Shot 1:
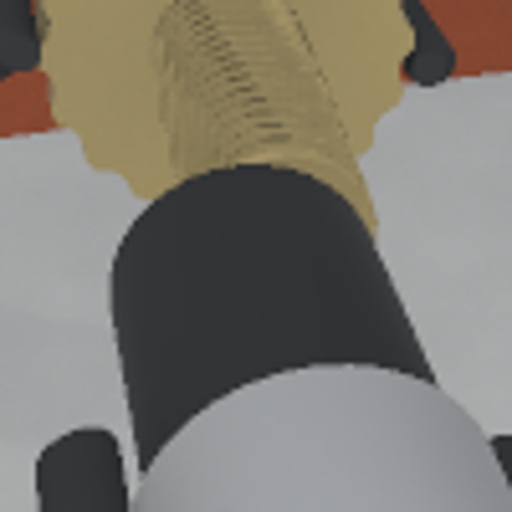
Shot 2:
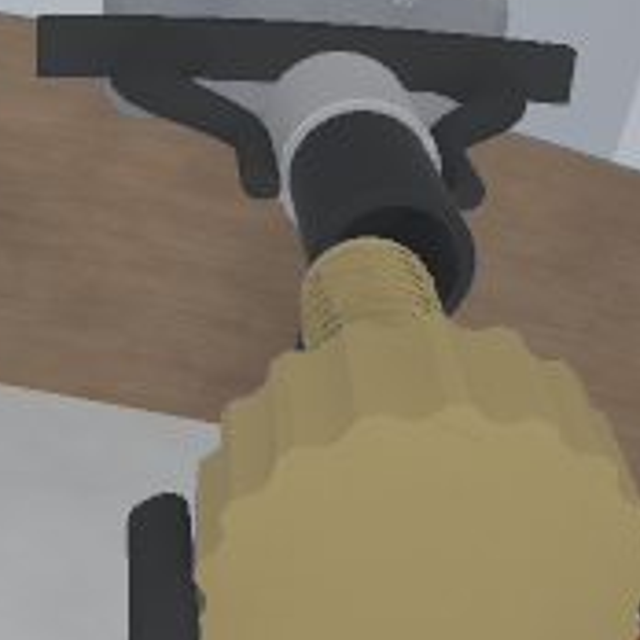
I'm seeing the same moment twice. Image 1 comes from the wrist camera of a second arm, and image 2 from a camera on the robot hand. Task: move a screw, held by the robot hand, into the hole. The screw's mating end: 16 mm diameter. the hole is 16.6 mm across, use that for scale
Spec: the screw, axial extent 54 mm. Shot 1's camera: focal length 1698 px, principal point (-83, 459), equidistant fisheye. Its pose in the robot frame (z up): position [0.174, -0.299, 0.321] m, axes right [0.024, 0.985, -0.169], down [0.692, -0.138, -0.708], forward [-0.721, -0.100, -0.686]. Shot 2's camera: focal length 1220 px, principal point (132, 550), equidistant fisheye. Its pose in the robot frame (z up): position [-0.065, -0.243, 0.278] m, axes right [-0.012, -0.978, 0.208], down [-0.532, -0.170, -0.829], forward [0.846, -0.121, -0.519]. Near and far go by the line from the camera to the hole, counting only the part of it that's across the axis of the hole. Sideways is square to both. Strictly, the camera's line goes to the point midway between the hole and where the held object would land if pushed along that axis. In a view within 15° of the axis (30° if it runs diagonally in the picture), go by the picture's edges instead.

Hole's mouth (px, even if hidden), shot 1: (243, 283)
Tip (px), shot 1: (284, 238)
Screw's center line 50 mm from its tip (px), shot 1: (216, 11)
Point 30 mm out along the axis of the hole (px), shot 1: (189, 116)
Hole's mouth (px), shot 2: (394, 267)
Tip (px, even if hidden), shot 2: (366, 295)
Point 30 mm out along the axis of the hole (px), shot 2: (442, 399)
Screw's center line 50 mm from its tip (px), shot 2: (422, 577)
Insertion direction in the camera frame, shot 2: [0.02, -0.64, 0.77]
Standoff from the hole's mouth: 8 mm
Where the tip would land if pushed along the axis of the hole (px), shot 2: (357, 266)
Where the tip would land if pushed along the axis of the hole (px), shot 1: (302, 286)

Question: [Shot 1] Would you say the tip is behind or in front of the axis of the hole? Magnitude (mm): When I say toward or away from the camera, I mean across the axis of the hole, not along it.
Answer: Behind, 2 mm

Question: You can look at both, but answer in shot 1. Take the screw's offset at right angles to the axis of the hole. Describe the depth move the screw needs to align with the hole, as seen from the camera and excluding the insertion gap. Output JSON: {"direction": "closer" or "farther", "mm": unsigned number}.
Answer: {"direction": "closer", "mm": 2}

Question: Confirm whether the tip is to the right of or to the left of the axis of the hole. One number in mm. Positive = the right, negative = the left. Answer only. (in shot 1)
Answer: 4

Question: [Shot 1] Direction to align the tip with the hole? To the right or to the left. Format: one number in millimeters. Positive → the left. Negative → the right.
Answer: 4

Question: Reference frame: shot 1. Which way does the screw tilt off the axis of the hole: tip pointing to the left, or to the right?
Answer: Left

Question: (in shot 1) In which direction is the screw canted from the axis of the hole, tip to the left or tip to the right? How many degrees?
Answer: Left, 2.4°

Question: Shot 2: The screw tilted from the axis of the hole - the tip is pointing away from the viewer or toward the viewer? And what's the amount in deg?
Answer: Away, 1.2°
